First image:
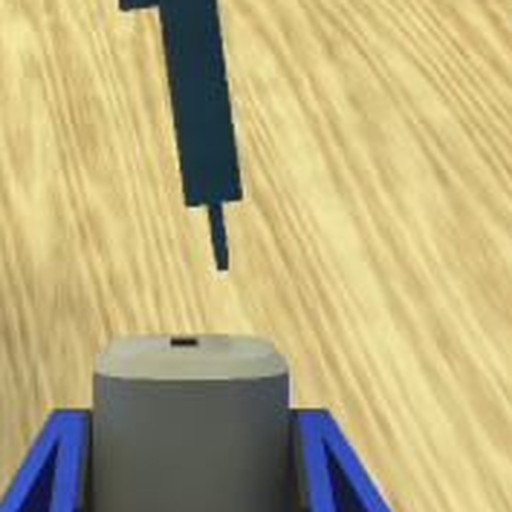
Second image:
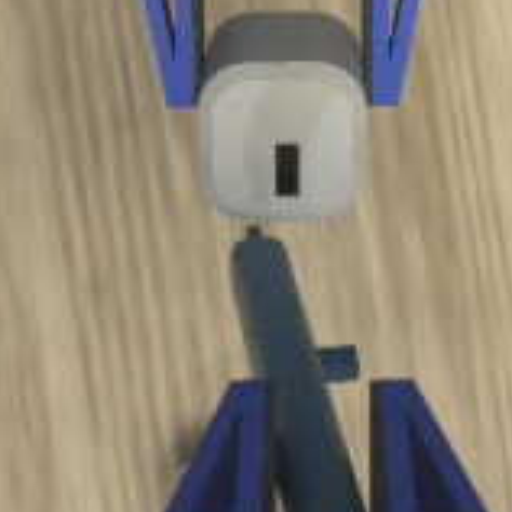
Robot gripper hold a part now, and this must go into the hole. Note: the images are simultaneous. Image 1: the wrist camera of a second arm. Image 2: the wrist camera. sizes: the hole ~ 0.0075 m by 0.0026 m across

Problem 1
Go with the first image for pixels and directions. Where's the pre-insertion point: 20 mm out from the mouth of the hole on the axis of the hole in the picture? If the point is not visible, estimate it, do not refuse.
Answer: x=184, y=183
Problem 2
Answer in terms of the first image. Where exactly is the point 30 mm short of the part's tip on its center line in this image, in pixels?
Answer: x=191, y=39
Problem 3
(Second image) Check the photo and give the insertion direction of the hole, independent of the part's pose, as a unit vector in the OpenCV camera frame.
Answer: [0.02, -0.38, 0.93]
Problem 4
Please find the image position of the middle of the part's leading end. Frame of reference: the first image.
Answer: x=222, y=269
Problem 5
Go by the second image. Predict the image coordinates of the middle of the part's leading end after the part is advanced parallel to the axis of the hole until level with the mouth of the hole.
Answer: x=252, y=217
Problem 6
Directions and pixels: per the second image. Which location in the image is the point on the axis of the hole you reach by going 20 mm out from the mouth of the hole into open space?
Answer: x=286, y=226
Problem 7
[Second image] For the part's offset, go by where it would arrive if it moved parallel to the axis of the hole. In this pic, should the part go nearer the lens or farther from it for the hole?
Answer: Nearer
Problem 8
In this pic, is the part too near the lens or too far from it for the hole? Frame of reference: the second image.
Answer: Too far
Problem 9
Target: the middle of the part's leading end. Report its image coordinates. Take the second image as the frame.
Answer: x=251, y=241
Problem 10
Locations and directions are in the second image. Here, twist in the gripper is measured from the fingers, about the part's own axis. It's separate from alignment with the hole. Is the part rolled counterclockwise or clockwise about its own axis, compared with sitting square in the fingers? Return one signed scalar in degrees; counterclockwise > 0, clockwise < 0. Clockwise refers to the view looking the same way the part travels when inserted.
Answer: 0
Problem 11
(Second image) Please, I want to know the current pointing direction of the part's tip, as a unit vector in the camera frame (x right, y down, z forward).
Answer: [-0.11, -0.38, 0.92]
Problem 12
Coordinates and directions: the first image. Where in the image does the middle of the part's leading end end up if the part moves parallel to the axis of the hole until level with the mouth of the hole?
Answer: x=222, y=333
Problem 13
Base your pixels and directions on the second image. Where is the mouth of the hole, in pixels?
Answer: x=287, y=170
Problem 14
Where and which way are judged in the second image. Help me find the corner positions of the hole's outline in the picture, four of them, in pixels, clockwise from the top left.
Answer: x=277, y=145, x=296, y=145, x=296, y=194, x=278, y=194
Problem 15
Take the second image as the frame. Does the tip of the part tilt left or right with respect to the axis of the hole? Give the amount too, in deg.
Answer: Left, 8°
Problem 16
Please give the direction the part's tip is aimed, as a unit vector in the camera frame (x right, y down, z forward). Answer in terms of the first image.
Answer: [0.13, 0.99, 0.07]
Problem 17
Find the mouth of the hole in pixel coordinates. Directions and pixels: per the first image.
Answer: x=184, y=342
